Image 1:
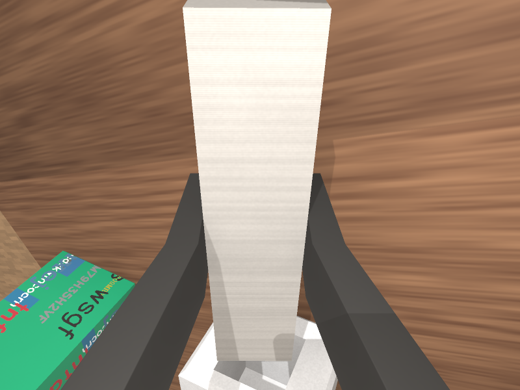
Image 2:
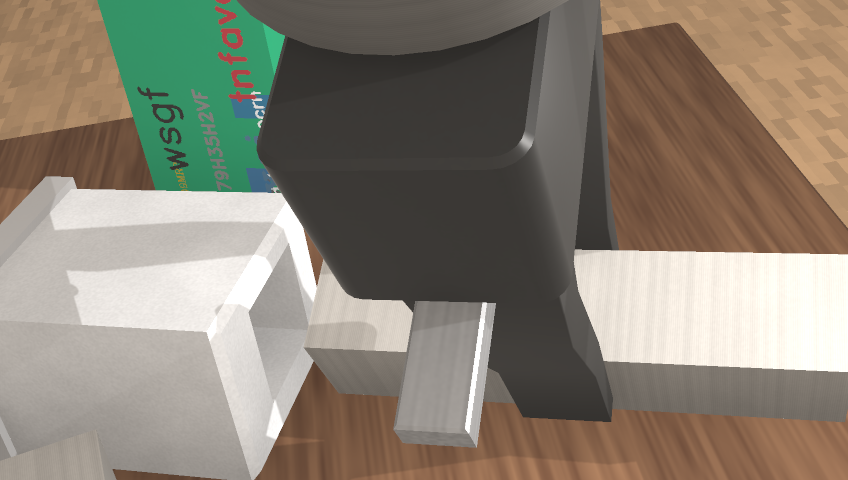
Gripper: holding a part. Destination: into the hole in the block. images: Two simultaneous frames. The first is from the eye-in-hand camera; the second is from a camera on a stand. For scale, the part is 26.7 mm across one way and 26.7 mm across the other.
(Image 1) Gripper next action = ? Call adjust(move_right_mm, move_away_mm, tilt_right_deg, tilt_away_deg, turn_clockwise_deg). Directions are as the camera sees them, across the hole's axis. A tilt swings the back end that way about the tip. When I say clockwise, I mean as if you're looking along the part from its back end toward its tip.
adjust(2.9, -3.6, 0, 1, 25)
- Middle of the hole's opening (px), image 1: (261, 354)
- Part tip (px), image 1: (254, 328)
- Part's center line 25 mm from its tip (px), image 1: (254, 285)
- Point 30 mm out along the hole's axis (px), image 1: (262, 305)
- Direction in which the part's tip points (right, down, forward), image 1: [-0.01, 0.80, 0.60]
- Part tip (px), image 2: (332, 320)
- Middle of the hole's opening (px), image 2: (281, 321)
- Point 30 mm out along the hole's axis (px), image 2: (400, 328)
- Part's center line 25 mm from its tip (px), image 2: (432, 324)
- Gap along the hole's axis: 11.4 mm
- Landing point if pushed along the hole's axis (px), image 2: (288, 318)
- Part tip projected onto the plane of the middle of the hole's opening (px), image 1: (254, 345)

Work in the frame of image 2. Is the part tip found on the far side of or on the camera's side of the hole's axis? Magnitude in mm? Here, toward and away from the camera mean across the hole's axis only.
4.5 mm to the far side

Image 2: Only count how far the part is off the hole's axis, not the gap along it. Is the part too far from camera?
Yes
